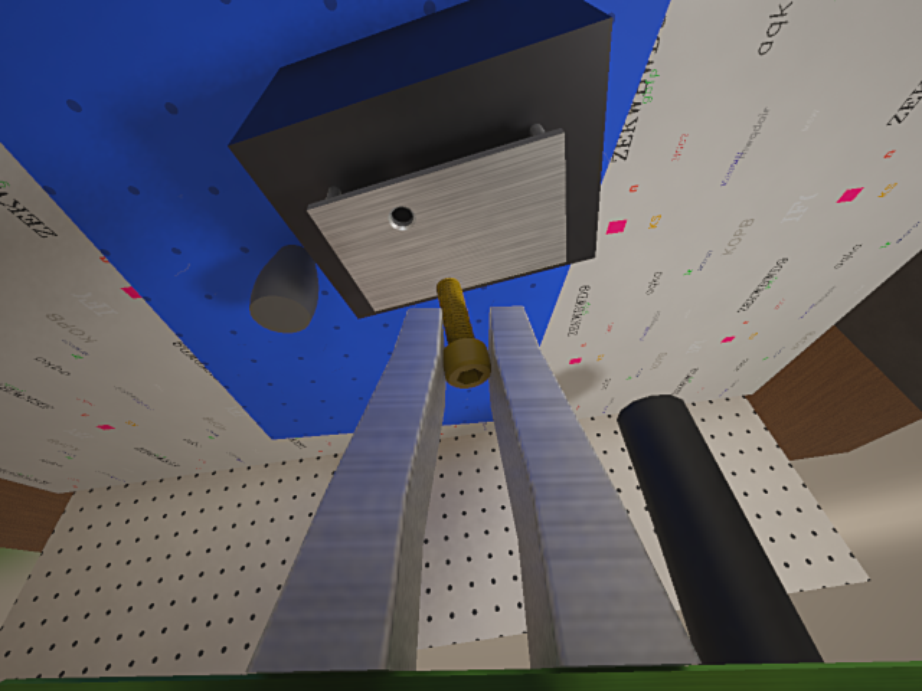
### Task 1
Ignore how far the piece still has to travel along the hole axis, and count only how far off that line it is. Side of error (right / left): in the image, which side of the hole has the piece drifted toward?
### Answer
Right

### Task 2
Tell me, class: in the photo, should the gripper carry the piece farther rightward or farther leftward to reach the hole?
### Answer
It should carry it farther leftward.

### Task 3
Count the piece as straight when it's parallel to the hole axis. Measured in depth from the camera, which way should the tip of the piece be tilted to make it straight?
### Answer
Toward the camera

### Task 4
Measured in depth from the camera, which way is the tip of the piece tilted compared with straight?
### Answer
Away from the camera

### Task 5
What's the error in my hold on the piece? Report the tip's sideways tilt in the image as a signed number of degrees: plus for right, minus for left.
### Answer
-4°

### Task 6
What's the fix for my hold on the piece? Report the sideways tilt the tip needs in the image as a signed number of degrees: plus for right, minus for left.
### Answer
4°
